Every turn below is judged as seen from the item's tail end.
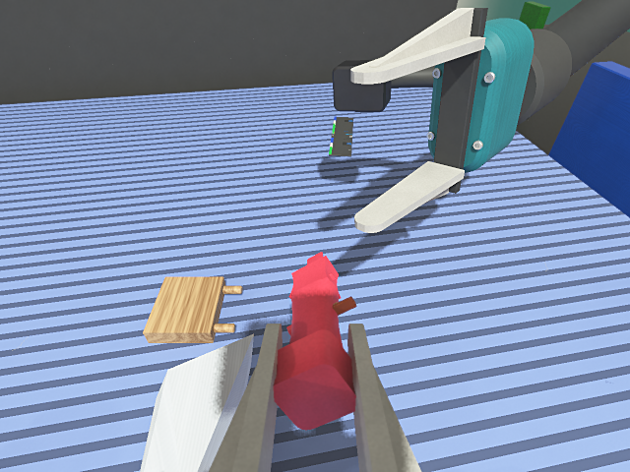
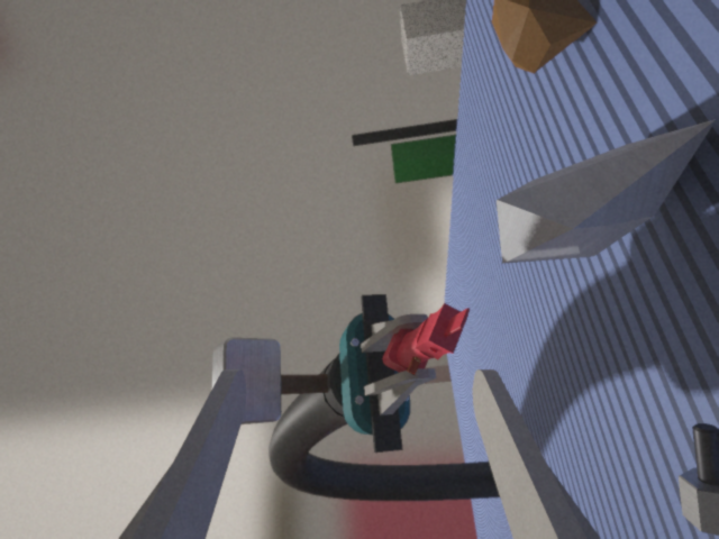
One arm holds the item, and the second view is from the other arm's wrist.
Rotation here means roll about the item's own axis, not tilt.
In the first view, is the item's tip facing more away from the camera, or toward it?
away

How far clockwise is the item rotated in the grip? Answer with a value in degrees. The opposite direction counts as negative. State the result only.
-31
